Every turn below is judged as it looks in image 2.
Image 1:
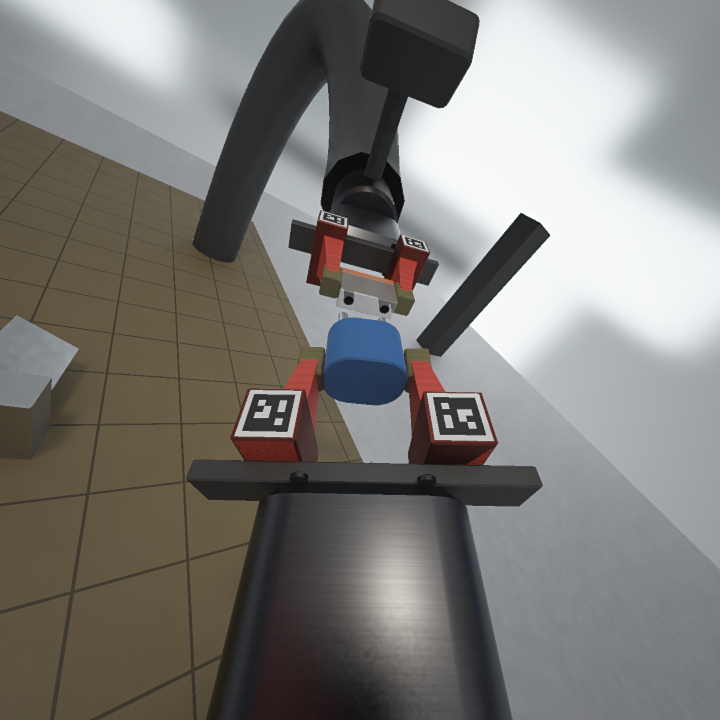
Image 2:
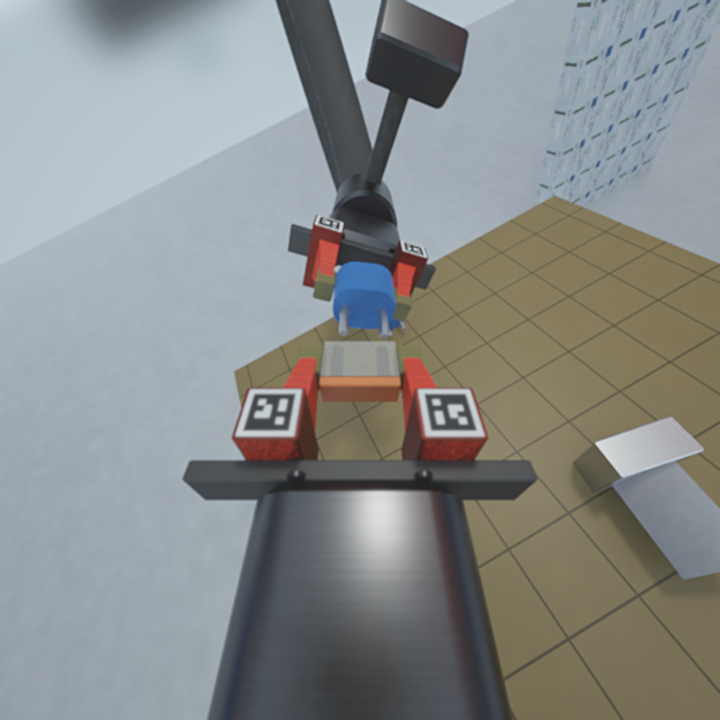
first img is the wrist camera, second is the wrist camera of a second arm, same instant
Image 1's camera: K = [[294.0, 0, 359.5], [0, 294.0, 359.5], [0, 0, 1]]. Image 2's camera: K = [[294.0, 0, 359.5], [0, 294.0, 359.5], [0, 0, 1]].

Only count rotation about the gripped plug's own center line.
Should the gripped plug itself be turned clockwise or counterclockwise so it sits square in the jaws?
Clockwise
